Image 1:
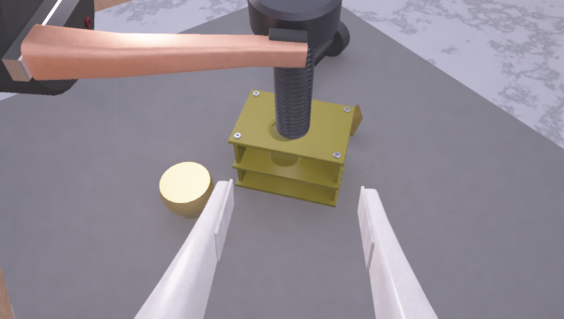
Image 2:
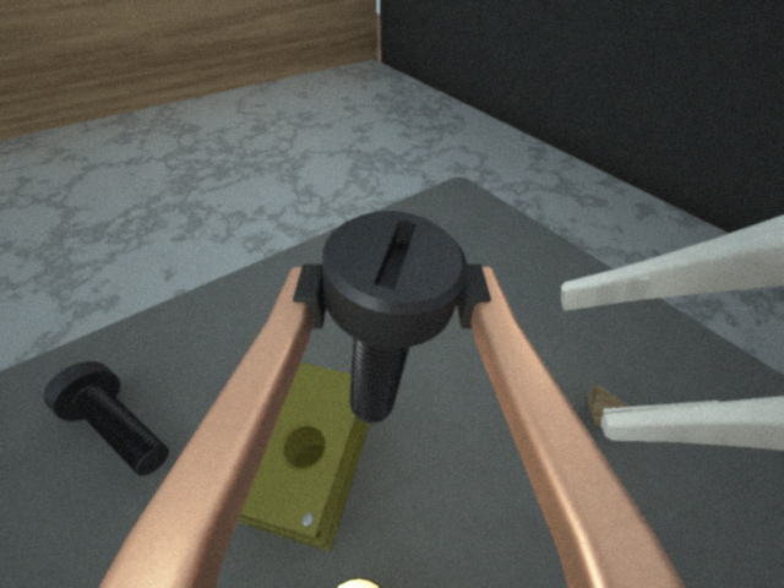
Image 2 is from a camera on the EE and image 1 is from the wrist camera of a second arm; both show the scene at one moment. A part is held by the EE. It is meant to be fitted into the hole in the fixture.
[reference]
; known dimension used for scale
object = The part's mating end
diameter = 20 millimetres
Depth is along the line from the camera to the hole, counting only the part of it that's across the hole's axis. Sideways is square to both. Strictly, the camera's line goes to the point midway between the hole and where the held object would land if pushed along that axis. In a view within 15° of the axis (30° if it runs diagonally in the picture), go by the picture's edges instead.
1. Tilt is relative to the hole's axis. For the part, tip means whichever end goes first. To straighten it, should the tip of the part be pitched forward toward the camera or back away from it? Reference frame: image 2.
The tip should be pitched forward toward the camera.
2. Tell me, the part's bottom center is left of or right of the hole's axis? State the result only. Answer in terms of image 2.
Right
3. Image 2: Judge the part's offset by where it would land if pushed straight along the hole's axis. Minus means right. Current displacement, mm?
-35.9 mm
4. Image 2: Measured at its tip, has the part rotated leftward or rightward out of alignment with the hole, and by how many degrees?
Leftward, 6°
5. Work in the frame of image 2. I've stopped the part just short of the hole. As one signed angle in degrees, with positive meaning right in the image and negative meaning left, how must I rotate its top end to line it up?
-6°
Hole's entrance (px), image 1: (285, 128)
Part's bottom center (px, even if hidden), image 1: (292, 126)
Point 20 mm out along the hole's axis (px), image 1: (285, 108)
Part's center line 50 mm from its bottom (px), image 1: (293, 63)
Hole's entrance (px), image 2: (304, 445)
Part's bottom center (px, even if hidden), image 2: (371, 402)
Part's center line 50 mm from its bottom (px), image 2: (382, 340)
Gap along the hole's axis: 41.5 mm
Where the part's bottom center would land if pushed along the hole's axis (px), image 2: (374, 436)
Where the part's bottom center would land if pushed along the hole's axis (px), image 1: (291, 169)
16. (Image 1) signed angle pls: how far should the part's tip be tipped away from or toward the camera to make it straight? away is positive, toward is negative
-7°
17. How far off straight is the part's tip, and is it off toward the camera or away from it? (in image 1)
7°, away from the camera
